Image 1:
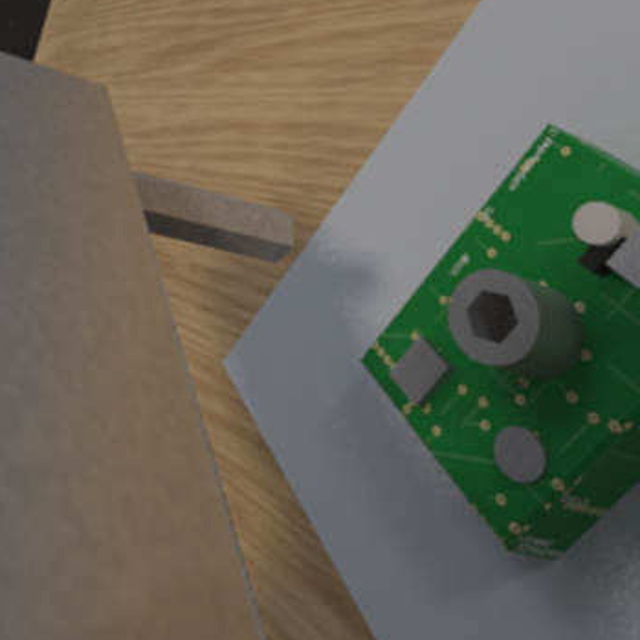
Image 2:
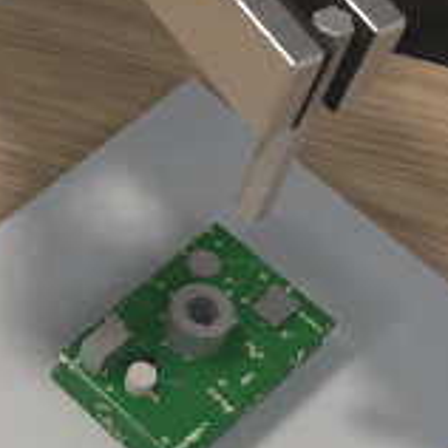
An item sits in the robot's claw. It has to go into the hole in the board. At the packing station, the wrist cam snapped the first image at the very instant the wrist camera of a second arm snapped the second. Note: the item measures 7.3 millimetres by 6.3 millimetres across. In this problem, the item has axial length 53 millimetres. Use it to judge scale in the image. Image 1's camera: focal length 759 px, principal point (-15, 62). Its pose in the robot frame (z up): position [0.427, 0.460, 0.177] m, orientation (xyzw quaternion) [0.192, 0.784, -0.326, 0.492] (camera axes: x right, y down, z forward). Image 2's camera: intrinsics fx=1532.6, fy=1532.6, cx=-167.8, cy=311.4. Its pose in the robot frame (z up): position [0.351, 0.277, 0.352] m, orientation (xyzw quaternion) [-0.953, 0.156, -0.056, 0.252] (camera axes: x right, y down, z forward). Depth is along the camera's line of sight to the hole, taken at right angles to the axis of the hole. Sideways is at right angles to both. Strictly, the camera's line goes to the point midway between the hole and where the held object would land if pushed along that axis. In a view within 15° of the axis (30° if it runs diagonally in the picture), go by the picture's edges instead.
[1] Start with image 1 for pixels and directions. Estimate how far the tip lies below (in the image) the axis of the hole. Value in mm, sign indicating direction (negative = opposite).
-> -1.5
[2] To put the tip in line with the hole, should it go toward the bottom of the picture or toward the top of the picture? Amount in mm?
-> down, 1.5 mm
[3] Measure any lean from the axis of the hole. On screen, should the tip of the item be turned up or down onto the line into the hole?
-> down
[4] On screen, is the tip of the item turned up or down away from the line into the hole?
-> up
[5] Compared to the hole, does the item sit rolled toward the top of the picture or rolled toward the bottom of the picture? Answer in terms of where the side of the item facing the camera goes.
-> down
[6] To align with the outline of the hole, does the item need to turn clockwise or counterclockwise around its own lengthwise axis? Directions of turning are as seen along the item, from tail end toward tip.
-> counterclockwise
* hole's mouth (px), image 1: (491, 316)
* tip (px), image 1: (278, 236)
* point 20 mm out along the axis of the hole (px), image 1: (392, 284)
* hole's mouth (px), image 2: (202, 310)
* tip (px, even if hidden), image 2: (249, 209)
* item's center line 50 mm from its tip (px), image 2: (330, 30)
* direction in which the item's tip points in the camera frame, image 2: [-0.04, 0.55, 0.84]
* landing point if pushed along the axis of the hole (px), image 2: (199, 315)
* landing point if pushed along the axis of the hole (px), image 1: (495, 307)
